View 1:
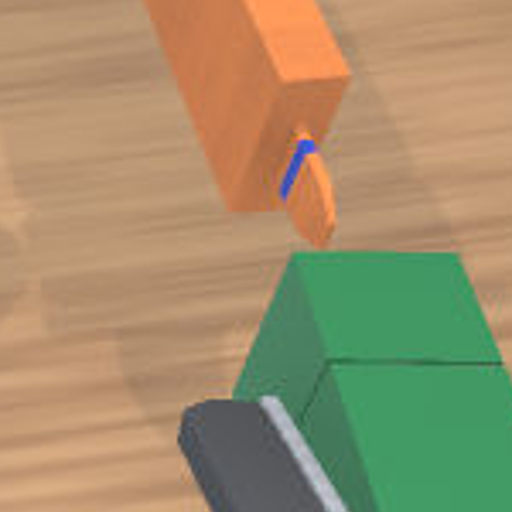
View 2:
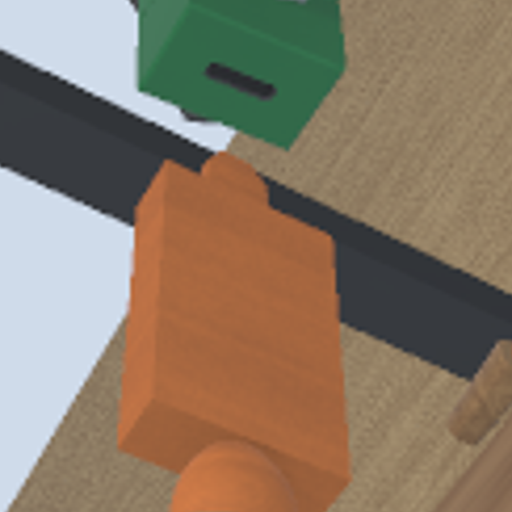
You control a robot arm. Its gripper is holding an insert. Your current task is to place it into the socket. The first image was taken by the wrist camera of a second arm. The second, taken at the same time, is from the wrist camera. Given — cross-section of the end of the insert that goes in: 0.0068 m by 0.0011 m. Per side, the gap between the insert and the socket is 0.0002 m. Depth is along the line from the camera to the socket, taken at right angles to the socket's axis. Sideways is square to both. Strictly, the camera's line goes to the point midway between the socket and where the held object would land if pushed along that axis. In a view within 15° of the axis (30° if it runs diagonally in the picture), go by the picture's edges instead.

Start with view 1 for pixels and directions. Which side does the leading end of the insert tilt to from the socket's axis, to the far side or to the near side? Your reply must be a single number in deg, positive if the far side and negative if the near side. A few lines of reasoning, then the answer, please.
Leading end at (327, 236)
30 mm back along its center line: (225, 9)
If it were straight, that would be at (252, 26)
The difference has a component of 26.9 px to the near side
At about 7.57 px/mm, that's 26.9 / 7.57 = 3.6 mm
Its rear end leans asin(3.6 / 30) = 7° that way, so its leading end points to the far side
Answer: 7
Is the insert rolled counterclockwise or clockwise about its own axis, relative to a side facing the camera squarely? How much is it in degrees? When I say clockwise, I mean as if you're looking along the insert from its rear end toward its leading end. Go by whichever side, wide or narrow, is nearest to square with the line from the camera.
counterclockwise, 30 deg
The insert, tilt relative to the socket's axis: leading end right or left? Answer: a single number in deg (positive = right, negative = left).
3
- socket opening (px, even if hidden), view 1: (336, 323)
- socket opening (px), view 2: (240, 81)
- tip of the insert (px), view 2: (235, 159)
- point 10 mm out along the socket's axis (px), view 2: (242, 144)
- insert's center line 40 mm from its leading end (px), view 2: (235, 432)
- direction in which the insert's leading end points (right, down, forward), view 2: [0.00, -0.62, 0.78]
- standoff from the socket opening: 10.4 mm
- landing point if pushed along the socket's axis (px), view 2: (233, 94)
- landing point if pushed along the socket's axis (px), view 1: (358, 324)
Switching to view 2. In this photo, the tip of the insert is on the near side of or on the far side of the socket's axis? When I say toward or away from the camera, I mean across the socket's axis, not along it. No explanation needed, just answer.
far side
